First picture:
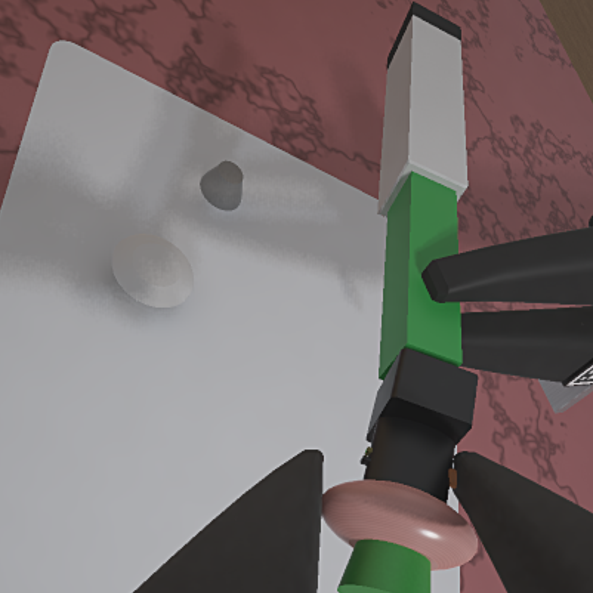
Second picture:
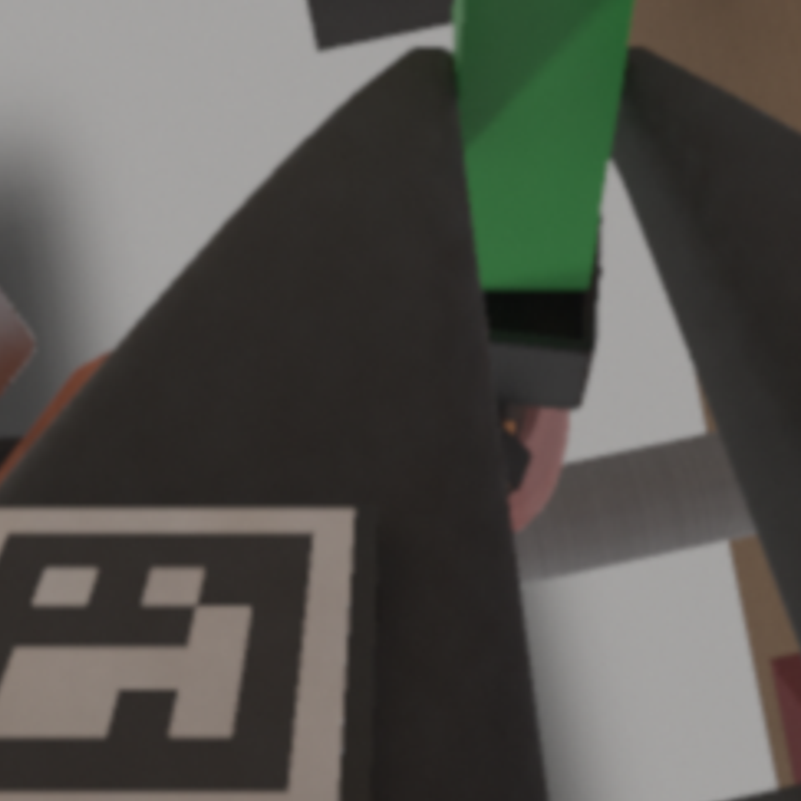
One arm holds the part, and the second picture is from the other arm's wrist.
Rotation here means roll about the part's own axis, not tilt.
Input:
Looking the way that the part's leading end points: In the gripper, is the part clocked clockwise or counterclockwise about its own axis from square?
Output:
clockwise
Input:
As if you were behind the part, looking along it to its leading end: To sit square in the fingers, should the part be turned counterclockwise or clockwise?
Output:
counterclockwise
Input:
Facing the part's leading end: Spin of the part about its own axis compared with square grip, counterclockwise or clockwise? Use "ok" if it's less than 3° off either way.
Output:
counterclockwise
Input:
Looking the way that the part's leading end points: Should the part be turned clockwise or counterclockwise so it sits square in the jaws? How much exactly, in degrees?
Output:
counterclockwise, 15°
